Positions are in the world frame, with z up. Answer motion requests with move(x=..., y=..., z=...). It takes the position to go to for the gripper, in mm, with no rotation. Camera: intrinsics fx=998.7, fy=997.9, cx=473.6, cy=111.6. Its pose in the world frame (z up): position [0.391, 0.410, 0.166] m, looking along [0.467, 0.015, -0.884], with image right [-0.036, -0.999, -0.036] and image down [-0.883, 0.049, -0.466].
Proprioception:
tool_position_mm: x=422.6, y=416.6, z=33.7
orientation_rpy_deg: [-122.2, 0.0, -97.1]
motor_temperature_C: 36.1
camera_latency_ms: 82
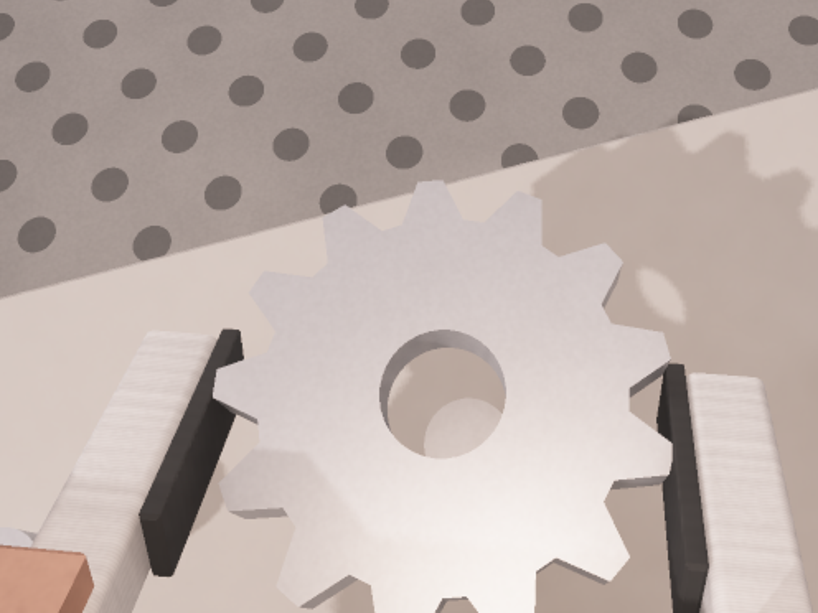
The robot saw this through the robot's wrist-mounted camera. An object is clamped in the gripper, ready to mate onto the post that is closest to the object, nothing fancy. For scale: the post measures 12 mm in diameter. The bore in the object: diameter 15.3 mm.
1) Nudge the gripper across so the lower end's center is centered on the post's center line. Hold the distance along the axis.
move(x=419.8, y=414.4, z=33.7)
